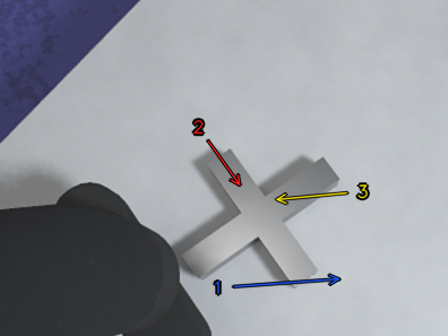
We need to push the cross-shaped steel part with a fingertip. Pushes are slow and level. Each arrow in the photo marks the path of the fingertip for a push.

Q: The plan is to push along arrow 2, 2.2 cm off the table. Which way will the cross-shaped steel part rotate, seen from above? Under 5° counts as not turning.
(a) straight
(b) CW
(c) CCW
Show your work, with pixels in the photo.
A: The push goes from (208, 140) to (239, 184).
In the photo, it goes mostly down.
The center of mass is at (262, 219).
The push's line passes through the center of mass.
Pushing down, through the center of mass, slides it with almost no turn.
Answer: a
